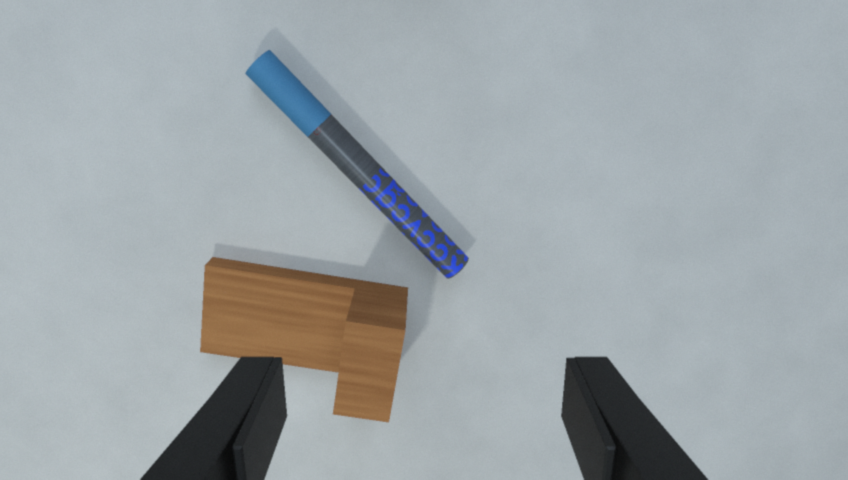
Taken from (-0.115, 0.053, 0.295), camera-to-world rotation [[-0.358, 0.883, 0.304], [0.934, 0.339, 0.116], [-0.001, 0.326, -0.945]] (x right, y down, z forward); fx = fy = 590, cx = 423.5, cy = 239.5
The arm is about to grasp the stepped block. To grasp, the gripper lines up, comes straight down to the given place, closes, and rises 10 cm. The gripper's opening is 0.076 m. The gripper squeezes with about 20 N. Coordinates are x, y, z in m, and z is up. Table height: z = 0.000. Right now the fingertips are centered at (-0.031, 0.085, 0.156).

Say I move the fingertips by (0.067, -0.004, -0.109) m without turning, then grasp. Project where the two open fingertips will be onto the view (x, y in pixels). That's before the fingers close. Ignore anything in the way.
(289, 368) and (446, 368)

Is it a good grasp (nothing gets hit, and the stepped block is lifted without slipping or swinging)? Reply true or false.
true

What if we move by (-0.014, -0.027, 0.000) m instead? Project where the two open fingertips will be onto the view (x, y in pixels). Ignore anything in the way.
(199, 312) and (490, 312)

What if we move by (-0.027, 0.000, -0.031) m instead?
(332, 259) and (578, 259)

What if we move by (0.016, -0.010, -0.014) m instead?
(248, 393) and (499, 393)

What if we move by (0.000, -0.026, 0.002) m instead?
(191, 360) and (477, 360)
